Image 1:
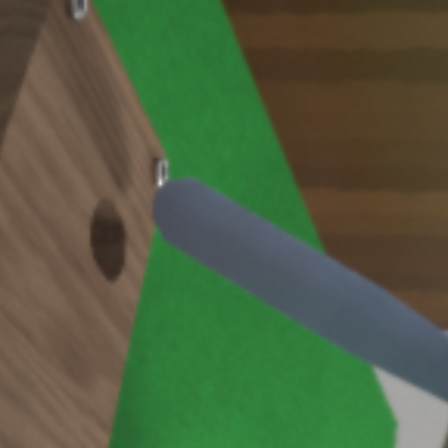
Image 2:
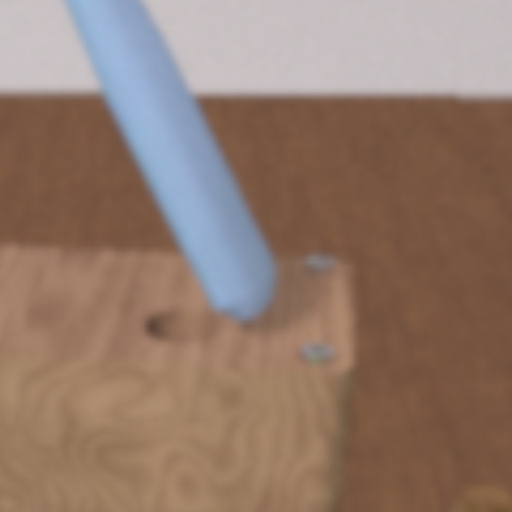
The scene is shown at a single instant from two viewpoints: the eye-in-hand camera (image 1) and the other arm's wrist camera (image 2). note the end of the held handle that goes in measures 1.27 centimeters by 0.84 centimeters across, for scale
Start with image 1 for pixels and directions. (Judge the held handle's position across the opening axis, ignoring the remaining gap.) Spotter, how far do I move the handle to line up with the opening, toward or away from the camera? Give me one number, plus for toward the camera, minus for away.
+10 mm
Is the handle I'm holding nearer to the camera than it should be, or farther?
It's farther than it should be.
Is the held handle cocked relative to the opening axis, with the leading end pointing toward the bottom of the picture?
no
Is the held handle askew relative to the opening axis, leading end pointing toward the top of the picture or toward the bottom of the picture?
up
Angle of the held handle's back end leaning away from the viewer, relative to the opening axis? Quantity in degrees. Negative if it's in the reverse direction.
-11
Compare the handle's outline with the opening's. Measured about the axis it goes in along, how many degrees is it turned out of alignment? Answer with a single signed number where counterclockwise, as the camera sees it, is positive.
-29 degrees
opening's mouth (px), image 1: (108, 240)
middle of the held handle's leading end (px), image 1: (162, 199)
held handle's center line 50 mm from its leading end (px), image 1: (405, 344)
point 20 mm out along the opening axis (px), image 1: (224, 242)
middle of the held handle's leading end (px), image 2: (254, 307)
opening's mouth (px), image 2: (181, 325)
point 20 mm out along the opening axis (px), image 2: (189, 203)
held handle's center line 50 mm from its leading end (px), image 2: (109, 16)
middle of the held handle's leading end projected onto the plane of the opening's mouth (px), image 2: (251, 340)
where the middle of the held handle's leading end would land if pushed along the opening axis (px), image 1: (132, 199)
